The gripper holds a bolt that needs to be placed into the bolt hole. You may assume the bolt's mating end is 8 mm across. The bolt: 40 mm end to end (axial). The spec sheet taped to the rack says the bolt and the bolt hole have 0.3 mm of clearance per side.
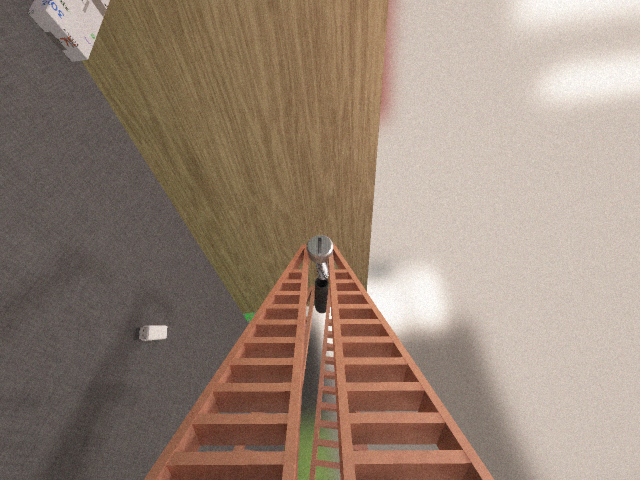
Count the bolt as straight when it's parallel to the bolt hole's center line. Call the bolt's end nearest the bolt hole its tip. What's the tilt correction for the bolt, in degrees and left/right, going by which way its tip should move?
3° left
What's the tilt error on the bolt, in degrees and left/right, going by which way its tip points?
3° right
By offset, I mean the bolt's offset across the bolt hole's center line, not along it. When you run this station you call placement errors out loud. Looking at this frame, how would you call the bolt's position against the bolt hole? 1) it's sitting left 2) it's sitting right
2
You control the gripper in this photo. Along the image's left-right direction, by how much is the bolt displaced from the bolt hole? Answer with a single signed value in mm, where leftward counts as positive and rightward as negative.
-1.3 mm
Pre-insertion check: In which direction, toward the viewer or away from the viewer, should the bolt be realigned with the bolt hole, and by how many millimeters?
Away from the viewer, 8.1 mm
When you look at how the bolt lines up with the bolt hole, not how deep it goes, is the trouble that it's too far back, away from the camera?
No
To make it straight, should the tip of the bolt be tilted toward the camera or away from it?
The tip should be tilted 3° toward the camera.
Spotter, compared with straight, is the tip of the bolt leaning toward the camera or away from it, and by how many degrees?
Away from the camera, 3°
